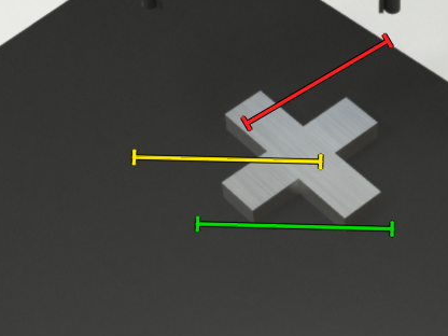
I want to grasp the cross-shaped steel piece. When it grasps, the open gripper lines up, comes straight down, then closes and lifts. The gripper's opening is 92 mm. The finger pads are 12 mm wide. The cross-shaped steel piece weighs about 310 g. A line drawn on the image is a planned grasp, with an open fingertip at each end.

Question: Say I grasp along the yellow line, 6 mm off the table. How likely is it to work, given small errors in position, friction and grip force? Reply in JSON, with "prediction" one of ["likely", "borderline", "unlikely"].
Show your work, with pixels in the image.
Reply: Open fingertips: (134, 157) and (320, 161)
Way in: a finger hits the cross-shaped steel piece at (324, 146).
Answer: {"prediction": "unlikely"}
